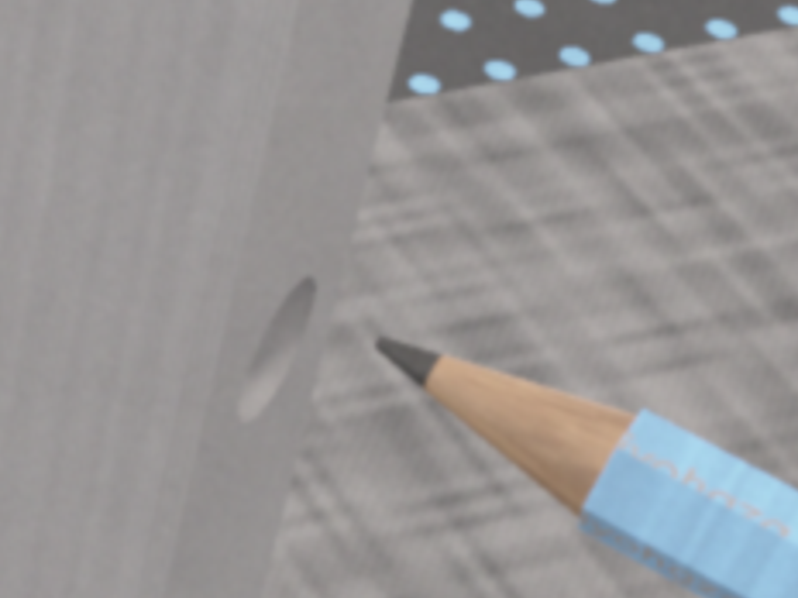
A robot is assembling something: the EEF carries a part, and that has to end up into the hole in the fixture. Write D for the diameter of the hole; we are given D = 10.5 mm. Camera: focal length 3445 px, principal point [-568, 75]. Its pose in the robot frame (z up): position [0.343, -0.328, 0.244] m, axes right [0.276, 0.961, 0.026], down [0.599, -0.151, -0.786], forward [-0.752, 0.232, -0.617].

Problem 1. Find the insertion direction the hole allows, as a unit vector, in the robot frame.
[-0.80, -0.60, 0.00]
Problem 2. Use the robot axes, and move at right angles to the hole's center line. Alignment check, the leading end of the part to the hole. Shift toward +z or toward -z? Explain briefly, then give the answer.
Move toward the bottom of the picture ≈ 3.1 mm, along [0.40, -0.53, -0.75]
Move further from the camera ≈ 14.4 mm, along [-0.45, 0.60, -0.66]
z: 3.1 × -0.75 + 14.4 × -0.66 = -11.8 mm
Answer: -z
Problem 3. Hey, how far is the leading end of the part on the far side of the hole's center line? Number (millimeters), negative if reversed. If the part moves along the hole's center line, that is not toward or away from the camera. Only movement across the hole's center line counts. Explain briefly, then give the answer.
Leading end at [377, 341], hole at [277, 349]
Gap along the axis ≈ 8.6 mm
Pushed straight in, it lands at [249, 283]
Its miss has a component of 54.2 px nearer to the camera
Scale that way ≈ 3.76 px/mm
Offset = 54.2 / 3.76 = 14.4 mm
Answer: -14.4
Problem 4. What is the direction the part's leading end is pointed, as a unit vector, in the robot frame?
[-0.80, -0.59, 0.09]
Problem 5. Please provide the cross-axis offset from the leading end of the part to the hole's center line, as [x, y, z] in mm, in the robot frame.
[-5.3, 7.0, -11.9]
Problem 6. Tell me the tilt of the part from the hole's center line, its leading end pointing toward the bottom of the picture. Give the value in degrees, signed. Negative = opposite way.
-4
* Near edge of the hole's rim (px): [260, 342]
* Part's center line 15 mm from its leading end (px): [606, 466]
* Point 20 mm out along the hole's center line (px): [567, 484]
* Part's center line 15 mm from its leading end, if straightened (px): [614, 449]
